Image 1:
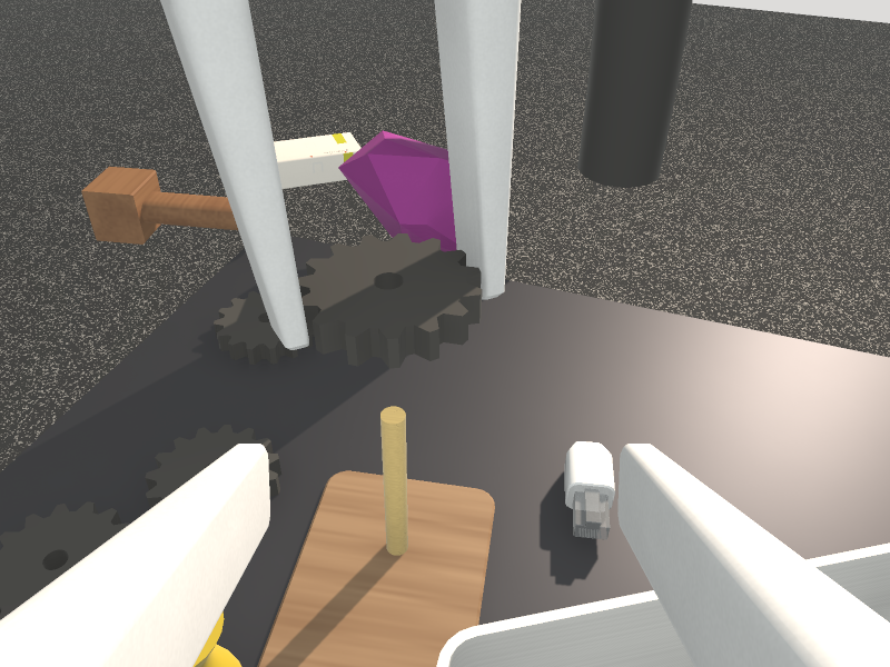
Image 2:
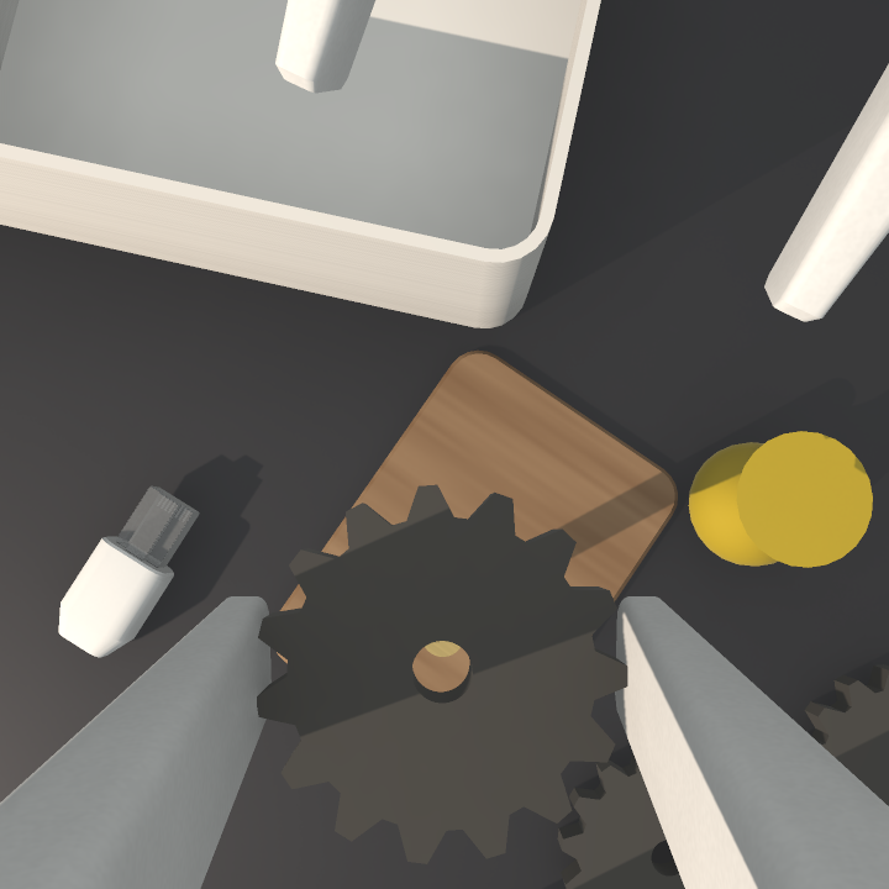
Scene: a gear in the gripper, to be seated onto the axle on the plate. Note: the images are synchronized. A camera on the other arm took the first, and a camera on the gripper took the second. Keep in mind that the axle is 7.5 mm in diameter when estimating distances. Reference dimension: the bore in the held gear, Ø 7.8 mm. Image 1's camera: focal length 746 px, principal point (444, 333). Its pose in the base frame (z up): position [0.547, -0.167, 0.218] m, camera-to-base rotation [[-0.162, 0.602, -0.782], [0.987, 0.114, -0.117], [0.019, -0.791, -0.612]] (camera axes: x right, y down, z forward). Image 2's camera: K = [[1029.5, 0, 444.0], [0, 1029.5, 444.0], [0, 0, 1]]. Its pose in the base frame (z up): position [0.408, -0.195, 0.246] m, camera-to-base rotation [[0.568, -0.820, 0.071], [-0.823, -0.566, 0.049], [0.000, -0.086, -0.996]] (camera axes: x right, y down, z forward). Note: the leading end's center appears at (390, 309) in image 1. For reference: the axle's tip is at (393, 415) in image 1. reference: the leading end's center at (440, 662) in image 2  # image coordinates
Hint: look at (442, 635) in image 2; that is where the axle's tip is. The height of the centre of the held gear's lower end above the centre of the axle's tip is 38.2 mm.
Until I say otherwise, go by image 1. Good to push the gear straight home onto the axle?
Yes. It's lined up and straight, so guide it straight on.
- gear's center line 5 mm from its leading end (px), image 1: (389, 293)
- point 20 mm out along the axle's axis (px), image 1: (391, 362)
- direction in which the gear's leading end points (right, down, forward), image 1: [0.01, 0.79, 0.61]
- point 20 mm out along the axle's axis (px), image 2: (442, 647)
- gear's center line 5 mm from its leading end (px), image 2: (441, 667)
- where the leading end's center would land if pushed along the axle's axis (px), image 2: (441, 635)
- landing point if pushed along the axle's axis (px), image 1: (393, 414)
